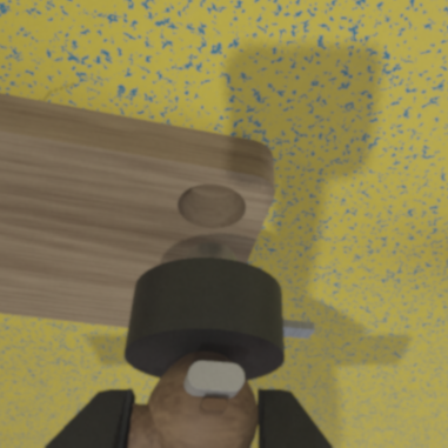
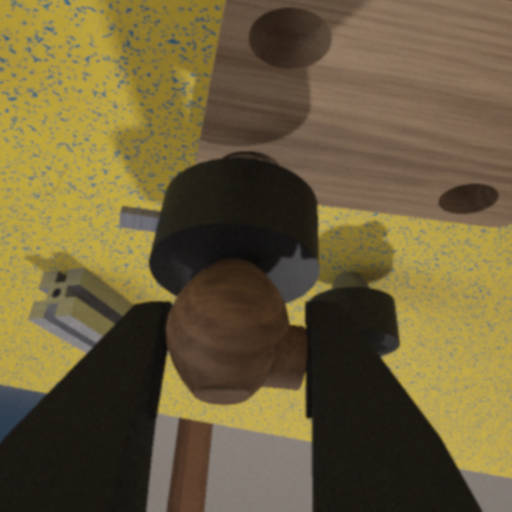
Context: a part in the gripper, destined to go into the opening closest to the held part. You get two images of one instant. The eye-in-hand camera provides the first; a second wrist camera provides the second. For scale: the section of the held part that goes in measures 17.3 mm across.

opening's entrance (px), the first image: [211, 207]
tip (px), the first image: [211, 253]
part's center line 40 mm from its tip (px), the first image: [202, 412]
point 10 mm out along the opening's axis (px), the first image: [209, 237]
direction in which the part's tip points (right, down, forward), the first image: [0.00, -0.76, 0.65]
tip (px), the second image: [245, 169]
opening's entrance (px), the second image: [248, 169]
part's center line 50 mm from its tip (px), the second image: [223, 378]
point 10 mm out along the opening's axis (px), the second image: [246, 200]
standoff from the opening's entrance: 7 mm
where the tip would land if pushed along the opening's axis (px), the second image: [247, 146]
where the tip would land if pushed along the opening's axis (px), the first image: [212, 232]

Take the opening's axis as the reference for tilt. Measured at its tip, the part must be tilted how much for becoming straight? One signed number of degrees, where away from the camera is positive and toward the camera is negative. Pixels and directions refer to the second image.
-5°

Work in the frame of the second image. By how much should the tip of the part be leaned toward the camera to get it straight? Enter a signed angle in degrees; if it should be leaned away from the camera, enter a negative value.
5°

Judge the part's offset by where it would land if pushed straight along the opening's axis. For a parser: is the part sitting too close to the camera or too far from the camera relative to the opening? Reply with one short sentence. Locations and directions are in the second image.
It is too close to the camera.

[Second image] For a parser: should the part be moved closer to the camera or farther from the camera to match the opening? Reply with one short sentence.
It should be moved farther from the camera.

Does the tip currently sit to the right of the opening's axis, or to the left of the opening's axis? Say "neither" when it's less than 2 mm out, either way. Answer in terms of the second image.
neither

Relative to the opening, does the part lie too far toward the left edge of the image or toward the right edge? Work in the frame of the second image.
It lies too far toward the left edge.
